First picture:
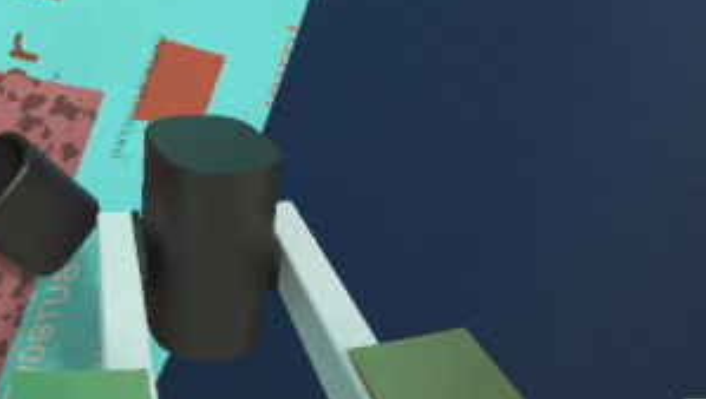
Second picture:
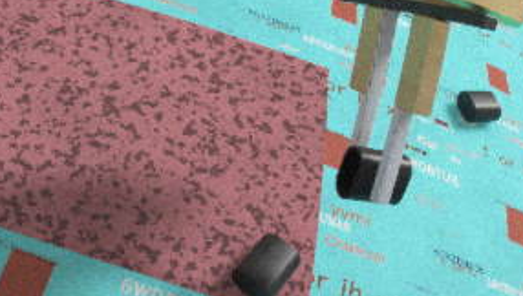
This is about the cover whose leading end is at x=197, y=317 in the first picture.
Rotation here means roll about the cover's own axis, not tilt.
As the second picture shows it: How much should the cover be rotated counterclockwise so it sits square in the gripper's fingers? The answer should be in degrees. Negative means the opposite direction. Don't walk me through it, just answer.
10
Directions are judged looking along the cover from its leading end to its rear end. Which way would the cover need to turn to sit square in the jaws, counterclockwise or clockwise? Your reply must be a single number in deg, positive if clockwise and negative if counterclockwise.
-10
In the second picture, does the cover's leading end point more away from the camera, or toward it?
toward
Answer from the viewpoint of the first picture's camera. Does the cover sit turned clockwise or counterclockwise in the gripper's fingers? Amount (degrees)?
10° counterclockwise
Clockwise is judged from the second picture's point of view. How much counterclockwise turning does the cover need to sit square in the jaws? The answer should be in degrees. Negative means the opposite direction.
10
